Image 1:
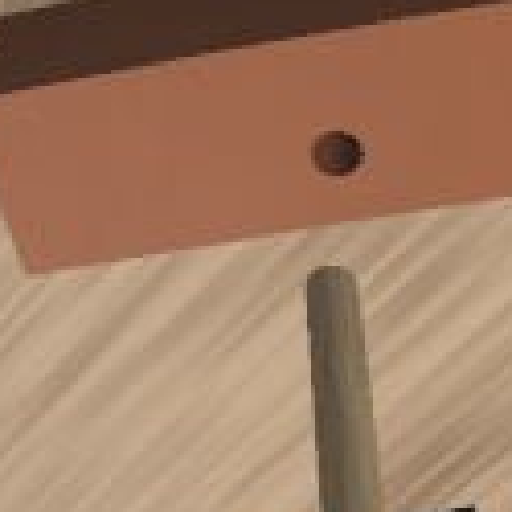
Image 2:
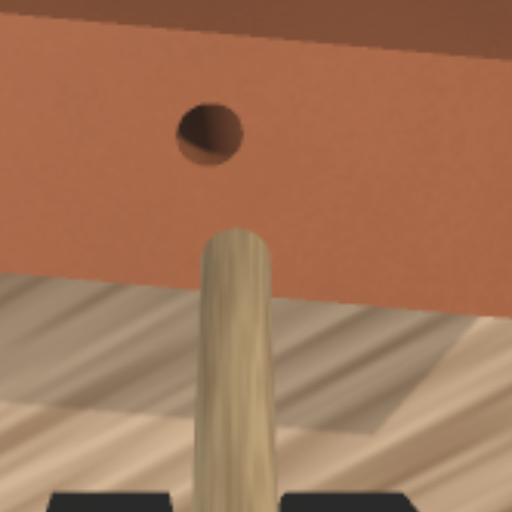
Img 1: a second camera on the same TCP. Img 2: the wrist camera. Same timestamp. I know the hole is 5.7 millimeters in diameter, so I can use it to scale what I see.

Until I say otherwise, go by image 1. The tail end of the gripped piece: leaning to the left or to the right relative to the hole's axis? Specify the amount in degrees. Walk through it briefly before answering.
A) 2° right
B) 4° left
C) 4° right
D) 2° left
Tip at (331, 286)
30 mm back along its center line: (350, 486)
If it were straight, that would be at (325, 501)
The difference has a component of 25.0 px to the right
At about 12.45 px/mm, that's 25.0 / 12.45 = 2.0 mm
Its tail end leans asin(2.0 / 30) = 4° that way, so its tip points to the left
Final answer: C
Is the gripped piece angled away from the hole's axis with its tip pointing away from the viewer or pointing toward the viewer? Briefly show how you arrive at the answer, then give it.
Tip at (331, 286)
30 mm back along its center line: (350, 486)
If it were straight, that would be at (325, 501)
The difference has a component of 14.6 px toward the viewer
At about 9.17 px/mm, that's 14.6 / 9.17 = 1.6 mm
Its tail end leans asin(1.6 / 30) = 3° that way, so its tip points away from the viewer
Final answer: Away
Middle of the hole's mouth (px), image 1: (337, 154)
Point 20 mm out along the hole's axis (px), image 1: (334, 258)
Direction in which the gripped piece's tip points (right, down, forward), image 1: [-0.05, -0.58, 0.81]
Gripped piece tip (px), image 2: (235, 257)
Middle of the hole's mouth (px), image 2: (209, 135)
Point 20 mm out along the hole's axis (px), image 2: (227, 232)
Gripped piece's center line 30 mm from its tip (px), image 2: (235, 484)
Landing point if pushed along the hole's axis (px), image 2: (212, 134)
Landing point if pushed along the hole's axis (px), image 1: (335, 154)
